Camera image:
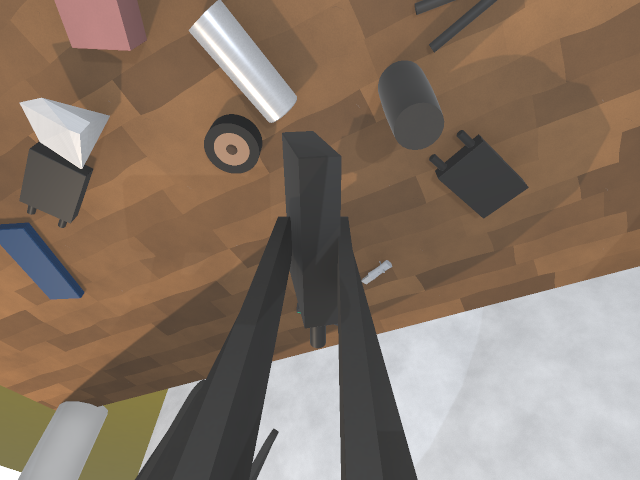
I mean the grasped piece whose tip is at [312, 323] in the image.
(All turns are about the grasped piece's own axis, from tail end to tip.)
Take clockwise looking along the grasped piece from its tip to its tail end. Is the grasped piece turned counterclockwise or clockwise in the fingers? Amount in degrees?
13.7 degrees clockwise
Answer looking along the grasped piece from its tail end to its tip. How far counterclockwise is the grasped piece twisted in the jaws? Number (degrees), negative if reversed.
13.7
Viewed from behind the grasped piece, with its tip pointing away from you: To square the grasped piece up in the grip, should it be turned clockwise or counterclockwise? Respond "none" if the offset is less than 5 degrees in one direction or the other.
clockwise
